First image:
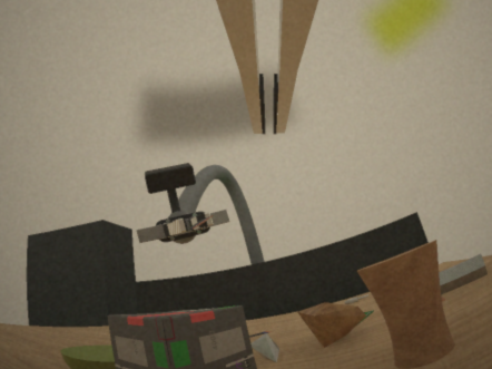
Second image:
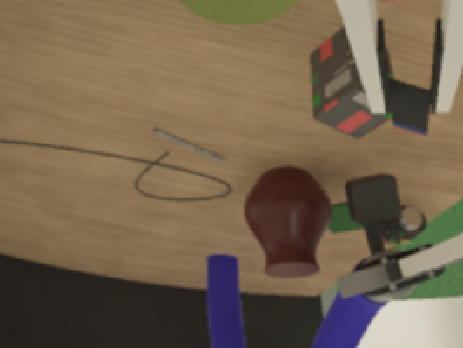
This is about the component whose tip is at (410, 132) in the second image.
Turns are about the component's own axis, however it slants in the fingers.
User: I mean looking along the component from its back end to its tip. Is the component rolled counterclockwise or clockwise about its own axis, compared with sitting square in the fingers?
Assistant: Clockwise
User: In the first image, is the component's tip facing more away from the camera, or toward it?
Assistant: Toward
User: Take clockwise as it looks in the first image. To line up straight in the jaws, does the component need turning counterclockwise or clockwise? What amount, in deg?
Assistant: Clockwise, 19.0°
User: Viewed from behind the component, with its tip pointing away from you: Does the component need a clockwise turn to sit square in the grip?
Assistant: No
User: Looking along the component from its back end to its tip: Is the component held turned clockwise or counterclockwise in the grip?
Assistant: Clockwise
